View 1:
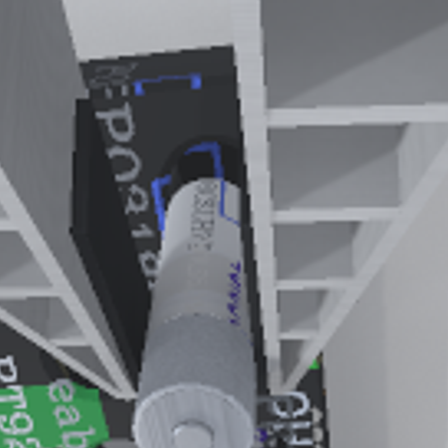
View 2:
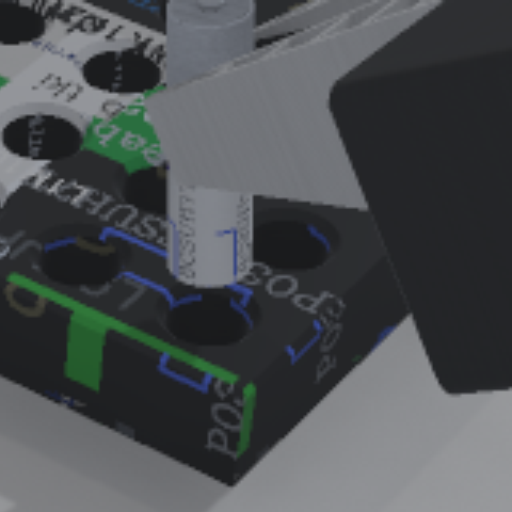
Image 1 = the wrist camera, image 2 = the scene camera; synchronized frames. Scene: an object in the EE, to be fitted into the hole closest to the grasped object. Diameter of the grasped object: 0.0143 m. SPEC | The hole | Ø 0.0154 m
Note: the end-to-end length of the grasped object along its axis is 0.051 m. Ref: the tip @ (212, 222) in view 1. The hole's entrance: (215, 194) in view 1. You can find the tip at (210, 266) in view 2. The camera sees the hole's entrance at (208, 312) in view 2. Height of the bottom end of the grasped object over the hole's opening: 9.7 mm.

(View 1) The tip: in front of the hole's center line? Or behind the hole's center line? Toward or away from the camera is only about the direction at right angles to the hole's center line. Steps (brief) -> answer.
View 1: tip at (212, 222), hole at (215, 194)
View 2: tip at (210, 266), hole at (208, 312)
Let g be the gap along the axis, d the offset away from view 1's camera, and s the offset to the right in view 1
s ≈ 0.2 mm
In view 1 it looks 4.0 mm out along the axis: 0.34 g + 0.94 d = 4.0
In view 2 it looks 7.9 mm out along the axis: 0.79 g + 0.43 d - 0.44 s = 7.9
Solving: g = 9.7 mm, d = 0.7 mm
=> Behind

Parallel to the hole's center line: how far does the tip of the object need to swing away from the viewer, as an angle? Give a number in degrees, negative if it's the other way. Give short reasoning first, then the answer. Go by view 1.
Tip at (212, 222)
50 mm back along its center line: (193, 434)
If it were straight, that would be at (189, 390)
The difference has a component of 45.3 px away from the viewer
At about 7.4 px/mm, that's 45.3 / 7.4 = 6.1 mm
Its rear end leans asin(6.1 / 50) = 7° that way, so its tip points toward the viewer
=> 7

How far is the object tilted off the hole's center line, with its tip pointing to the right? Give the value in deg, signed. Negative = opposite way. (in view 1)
-1

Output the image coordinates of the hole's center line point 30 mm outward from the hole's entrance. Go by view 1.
(204, 272)

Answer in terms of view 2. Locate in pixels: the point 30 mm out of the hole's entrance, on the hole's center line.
(226, 171)

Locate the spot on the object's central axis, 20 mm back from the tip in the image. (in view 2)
(210, 165)

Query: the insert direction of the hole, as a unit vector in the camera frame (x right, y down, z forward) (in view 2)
[0.00, 0.69, 0.73]

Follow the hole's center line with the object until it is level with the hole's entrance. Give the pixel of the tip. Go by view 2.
(204, 310)

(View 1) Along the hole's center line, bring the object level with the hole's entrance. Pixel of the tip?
(215, 200)
